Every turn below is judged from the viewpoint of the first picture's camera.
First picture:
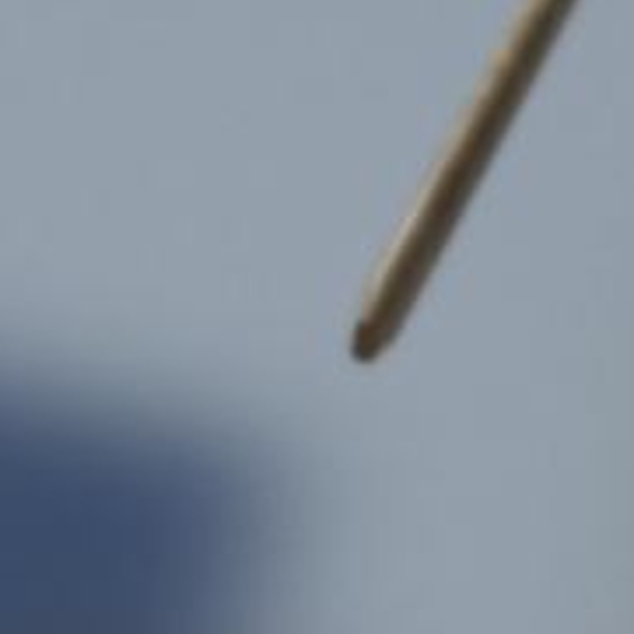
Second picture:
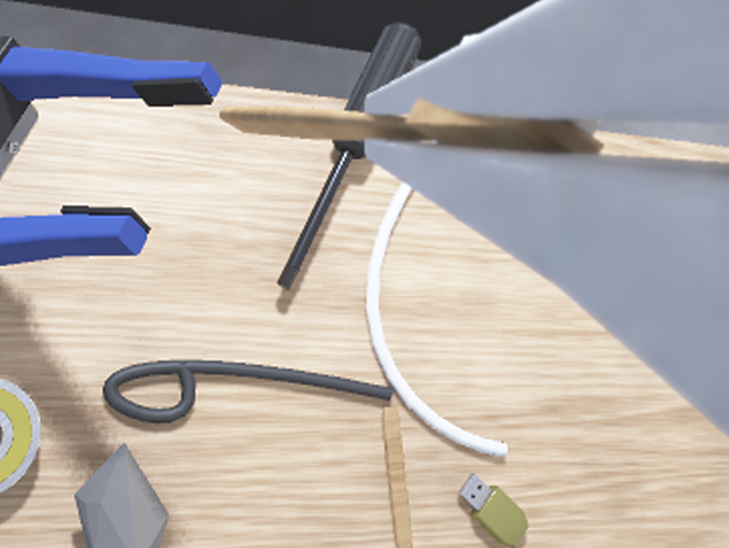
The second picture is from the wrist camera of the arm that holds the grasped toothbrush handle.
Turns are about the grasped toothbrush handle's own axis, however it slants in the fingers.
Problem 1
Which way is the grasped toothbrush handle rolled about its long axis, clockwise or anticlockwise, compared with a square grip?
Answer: Anticlockwise
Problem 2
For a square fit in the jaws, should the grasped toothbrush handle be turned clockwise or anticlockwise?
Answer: Clockwise
